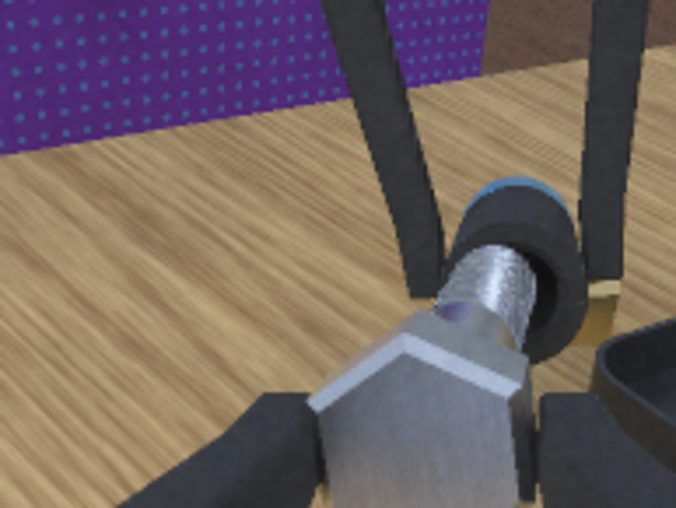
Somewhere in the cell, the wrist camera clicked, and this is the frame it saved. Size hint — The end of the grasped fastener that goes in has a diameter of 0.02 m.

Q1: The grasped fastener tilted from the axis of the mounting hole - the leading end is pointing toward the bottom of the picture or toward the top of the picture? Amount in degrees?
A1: up, 1°
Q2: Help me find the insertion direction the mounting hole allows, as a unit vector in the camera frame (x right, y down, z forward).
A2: [0.02, -0.31, 0.95]
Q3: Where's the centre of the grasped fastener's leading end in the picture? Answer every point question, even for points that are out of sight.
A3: (494, 285)
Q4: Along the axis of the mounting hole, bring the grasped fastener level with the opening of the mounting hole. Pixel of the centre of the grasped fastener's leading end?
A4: (494, 283)
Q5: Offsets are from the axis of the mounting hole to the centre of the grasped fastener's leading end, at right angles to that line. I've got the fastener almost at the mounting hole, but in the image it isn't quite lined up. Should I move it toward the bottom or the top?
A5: bottom
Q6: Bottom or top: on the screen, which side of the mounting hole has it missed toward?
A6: top
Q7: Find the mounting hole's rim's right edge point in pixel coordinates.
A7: (559, 295)
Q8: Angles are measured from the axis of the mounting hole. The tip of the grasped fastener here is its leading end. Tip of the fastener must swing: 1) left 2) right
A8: 1
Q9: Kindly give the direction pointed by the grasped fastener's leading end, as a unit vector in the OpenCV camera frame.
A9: [0.09, -0.33, 0.94]
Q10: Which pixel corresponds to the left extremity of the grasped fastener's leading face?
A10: (455, 284)
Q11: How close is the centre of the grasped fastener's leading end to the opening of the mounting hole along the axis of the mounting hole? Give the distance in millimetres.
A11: Unclear when looking along the axis: roughly 0 to 16 mm. A side view would help.
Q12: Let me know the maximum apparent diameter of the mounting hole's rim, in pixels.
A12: 91 px
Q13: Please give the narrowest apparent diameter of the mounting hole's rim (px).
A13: 88 px
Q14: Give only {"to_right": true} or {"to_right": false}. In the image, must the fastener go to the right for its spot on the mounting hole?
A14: {"to_right": true}
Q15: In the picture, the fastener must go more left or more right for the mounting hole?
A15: More right
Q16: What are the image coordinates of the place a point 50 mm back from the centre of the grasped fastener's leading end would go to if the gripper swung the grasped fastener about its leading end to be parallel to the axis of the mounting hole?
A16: (487, 338)
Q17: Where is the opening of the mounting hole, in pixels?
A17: (514, 295)
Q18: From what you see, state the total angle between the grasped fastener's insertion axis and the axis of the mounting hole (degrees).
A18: 4°
